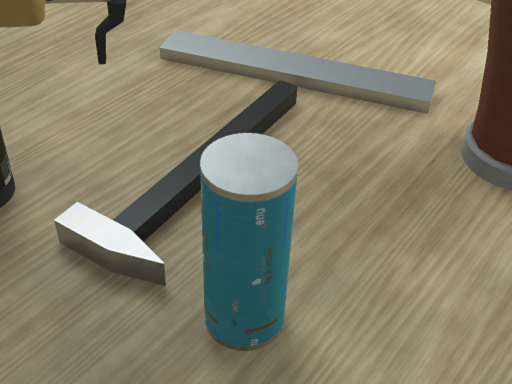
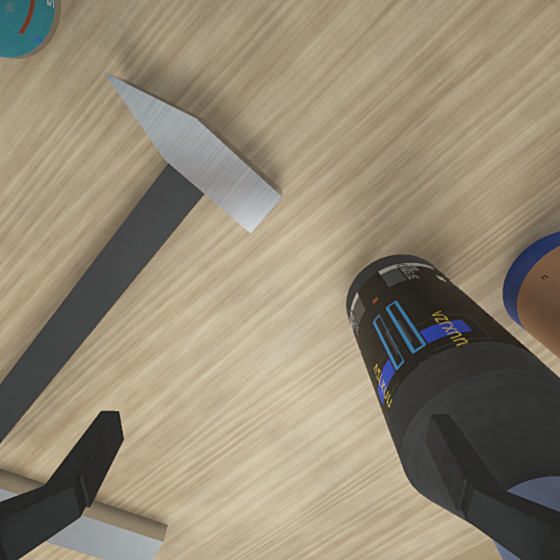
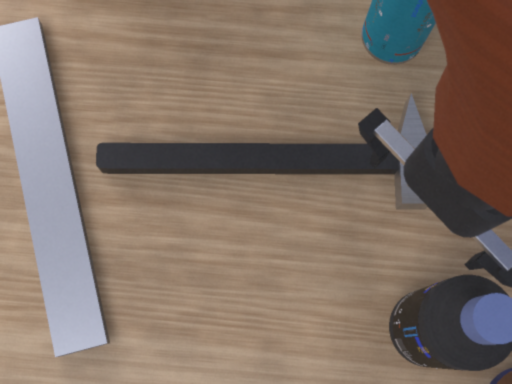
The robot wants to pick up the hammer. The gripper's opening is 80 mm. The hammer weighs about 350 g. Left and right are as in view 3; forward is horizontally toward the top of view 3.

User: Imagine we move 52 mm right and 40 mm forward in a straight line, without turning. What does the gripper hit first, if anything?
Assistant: Nothing
